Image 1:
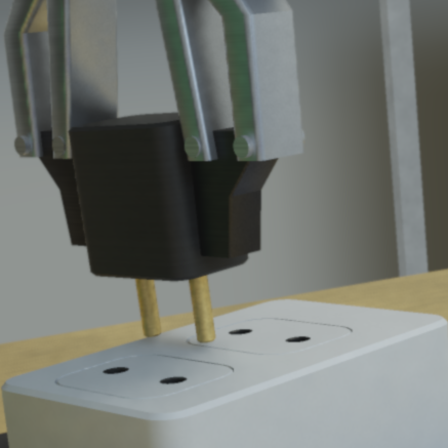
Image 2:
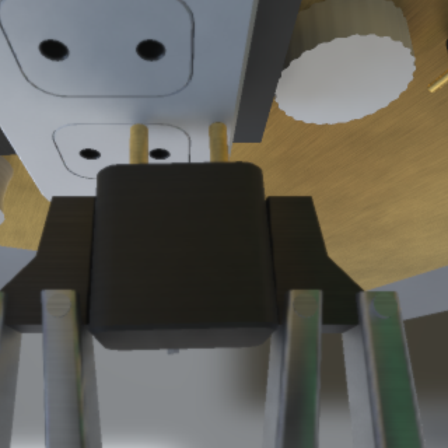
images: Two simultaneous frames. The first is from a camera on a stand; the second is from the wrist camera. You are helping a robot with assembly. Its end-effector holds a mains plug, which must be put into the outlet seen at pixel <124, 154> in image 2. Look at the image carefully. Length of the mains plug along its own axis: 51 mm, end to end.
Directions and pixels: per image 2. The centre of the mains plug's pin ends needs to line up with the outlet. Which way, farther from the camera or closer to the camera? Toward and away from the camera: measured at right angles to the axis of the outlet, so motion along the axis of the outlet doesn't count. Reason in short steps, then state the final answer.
Image 2: leading end at (178, 126), outlet at (124, 154)
Image 1: leading end at (179, 338), outlet at (268, 335)
Let g be the gap along the axis, d the offset away from image 2's camera, and s the offset to the right in image 2
s ≈ 13.5 mm
In image 2 it looks -7.5 mm out along the axis: 0.86 g + 0.51 d - 0.03 s = -7.5
In image 1 it looks -20.9 mm across the axis (right is positive): 0.77 d - 0.64 s = -20.9
Solving: g = 1.2 mm, d = -15.9 mm
=> Farther
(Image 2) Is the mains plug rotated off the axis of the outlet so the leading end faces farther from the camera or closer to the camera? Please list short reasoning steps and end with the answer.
Leading end at (178, 126)
50 mm back along its center line: (183, 333)
If it were straight, that would be at (177, 334)
The difference has a component of 1.2 px closer to the camera
At about 0.92 px/mm, that's 1.2 / 0.92 = 1.3 mm
Its rear end leans asin(1.3 / 50) = 1° that way, so its leading end points farther from the camera
=> Farther
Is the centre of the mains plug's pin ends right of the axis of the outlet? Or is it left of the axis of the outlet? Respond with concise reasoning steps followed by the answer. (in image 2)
Leading end at (178, 126), outlet at (124, 154)
Gap along the axis ≈ 1.3 mm
Pushed straight in, it lands at (178, 122)
Its miss has a component of 52.4 px right
Scale that way ≈ 3.88 px/mm
Offset = 52.4 / 3.88 = 13.5 mm
=> Right
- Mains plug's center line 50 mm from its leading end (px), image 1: (148, 124)
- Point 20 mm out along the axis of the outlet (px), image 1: (260, 251)
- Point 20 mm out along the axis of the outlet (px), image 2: (121, 221)
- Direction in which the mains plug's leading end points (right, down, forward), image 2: [-0.02, -0.92, 0.38]
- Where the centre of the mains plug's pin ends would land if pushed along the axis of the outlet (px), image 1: (179, 343)
